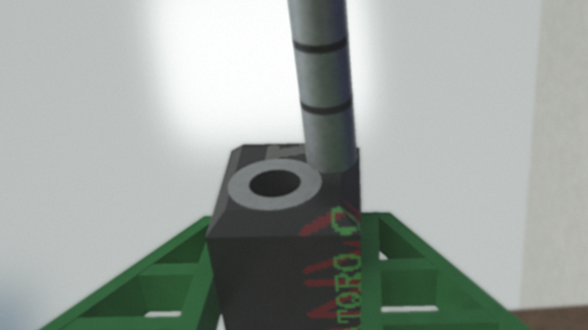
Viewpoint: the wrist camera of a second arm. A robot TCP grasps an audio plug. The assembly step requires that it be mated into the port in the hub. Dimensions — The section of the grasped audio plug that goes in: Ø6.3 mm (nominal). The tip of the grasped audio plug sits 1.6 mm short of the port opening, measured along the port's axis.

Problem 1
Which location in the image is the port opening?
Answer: x=275, y=183

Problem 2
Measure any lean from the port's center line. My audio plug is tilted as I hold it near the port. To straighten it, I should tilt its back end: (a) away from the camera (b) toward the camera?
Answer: a

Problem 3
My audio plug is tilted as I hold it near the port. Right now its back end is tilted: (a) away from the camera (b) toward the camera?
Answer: b

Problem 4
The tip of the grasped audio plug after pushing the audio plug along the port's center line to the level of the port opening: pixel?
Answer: x=333, y=175

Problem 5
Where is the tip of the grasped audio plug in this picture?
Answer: x=332, y=164

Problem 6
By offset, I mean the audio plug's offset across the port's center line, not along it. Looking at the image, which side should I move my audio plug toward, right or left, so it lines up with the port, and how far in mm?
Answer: Left, 7.4 mm

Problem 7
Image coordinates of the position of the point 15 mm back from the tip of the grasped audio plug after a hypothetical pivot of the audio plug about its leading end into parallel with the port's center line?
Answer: x=325, y=49

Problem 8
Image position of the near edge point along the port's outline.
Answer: x=275, y=197

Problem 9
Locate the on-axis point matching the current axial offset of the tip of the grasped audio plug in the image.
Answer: x=273, y=172

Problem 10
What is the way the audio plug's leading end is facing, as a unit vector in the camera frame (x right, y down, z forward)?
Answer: [0.04, 0.74, 0.67]

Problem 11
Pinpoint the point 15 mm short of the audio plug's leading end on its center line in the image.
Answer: x=321, y=53
